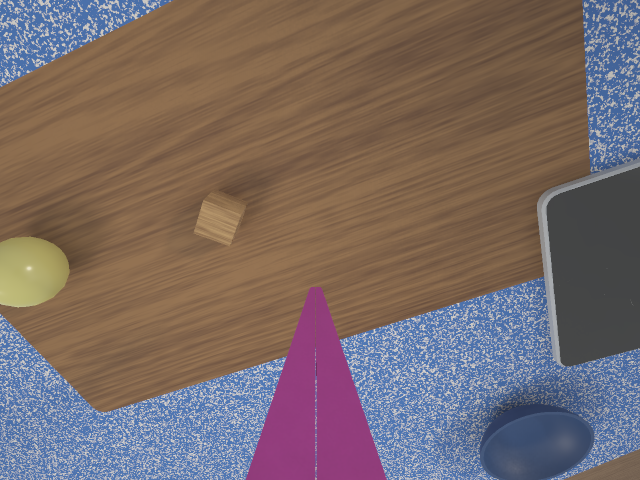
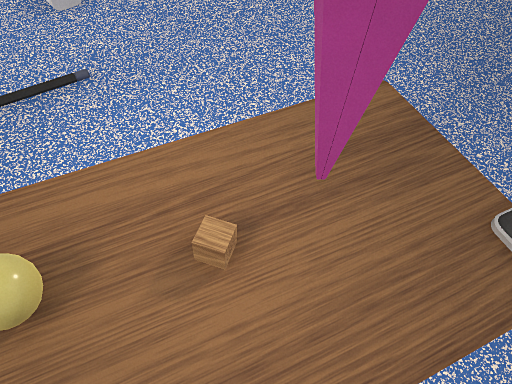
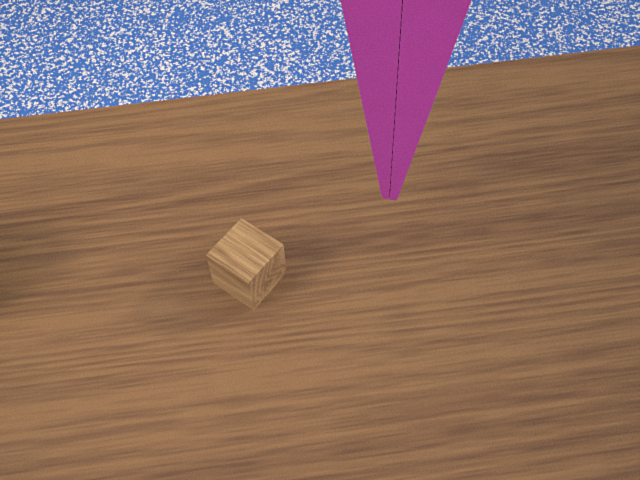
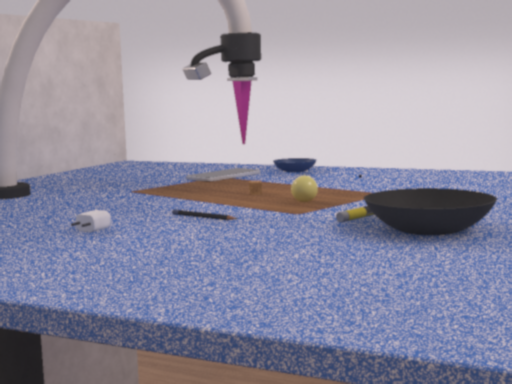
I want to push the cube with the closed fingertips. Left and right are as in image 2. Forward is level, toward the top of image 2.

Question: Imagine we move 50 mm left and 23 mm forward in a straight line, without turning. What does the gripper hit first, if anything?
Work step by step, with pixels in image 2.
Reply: Path of the gripper's tip: (320, 177) to (227, 142)
Height above the table: 84 mm to 84 mm
Nothing is in the way.
Answer: Nothing
